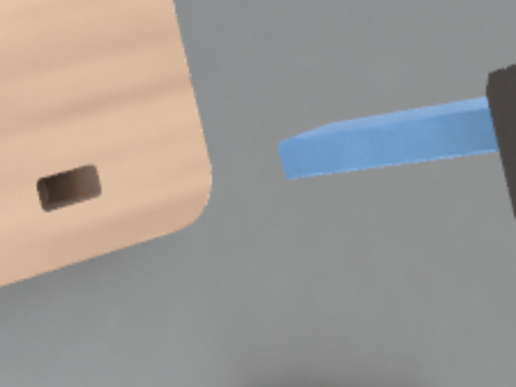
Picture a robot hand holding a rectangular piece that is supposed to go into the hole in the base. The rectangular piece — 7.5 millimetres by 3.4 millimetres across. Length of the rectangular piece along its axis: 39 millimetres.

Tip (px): (311, 150)
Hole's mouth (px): (69, 187)
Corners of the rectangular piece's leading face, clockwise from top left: (276, 142), (336, 121), (345, 158), (286, 180)
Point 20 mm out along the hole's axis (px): (181, 171)
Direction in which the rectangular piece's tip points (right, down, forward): [-0.58, 0.02, 0.82]
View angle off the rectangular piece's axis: 44.1°
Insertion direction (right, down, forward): [-0.53, 0.01, 0.85]
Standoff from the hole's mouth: 35.1 mm
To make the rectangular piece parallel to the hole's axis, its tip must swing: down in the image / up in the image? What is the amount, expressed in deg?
0.3° up
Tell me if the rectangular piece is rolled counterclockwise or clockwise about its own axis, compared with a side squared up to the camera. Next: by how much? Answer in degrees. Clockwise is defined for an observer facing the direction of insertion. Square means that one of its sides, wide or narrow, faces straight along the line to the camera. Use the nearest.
8.4° counterclockwise
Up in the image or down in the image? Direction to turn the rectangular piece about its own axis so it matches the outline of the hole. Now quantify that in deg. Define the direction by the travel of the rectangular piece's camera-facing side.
2.2° up
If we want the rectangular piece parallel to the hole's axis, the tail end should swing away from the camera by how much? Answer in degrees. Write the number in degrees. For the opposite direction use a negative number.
-3.3
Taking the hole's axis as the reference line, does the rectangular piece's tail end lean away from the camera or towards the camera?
Away
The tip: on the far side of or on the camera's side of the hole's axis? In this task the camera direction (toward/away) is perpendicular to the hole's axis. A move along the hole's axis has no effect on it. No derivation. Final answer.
Far side
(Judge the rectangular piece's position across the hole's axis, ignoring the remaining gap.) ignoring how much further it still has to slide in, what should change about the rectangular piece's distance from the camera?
make it closer
